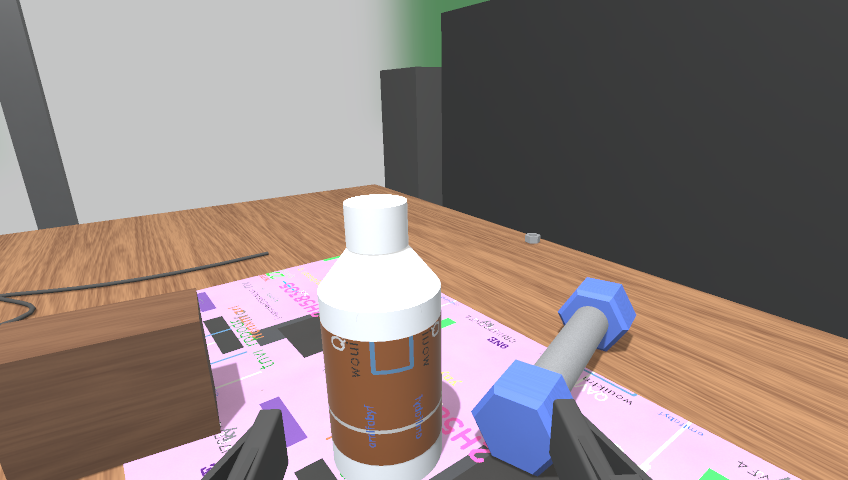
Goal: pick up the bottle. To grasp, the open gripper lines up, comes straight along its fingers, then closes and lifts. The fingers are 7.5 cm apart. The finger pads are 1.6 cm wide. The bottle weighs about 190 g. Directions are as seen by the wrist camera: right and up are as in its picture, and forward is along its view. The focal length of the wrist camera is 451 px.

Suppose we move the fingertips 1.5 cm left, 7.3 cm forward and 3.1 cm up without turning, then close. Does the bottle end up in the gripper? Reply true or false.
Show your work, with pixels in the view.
Open fingertips: [302, 294] and [471, 289]
Their height above the table: 9.3 cm
Way in: clear.
The fingers overlap it by 1.9 cm from their tips.
Width at the pads: 5.2 cm
Once gripped, the pads press on it about 25° from head-on.
Weight: about 190 g
Center of mass: [383, 354]
The pads can hold that.
Answer: true

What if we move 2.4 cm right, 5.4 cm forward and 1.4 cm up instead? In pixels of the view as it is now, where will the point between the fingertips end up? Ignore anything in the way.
[481, 339]
